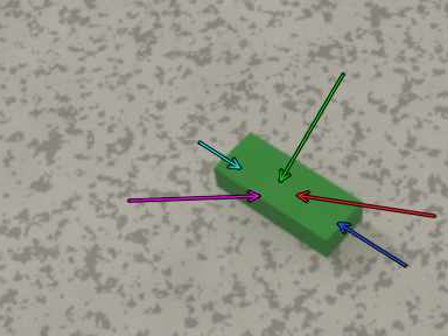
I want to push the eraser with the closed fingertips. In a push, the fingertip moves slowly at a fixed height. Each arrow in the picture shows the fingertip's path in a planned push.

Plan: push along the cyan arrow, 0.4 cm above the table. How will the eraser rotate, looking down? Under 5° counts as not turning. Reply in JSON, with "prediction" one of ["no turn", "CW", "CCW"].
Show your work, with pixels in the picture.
The push goes from [199, 142] to [239, 167].
In the picture, it goes mostly right.
The center of mass is at [287, 193].
The push's line passes through the center of mass.
Pushing right, through the center of mass, slides it with almost no turn.
Answer: {"prediction": "no turn"}
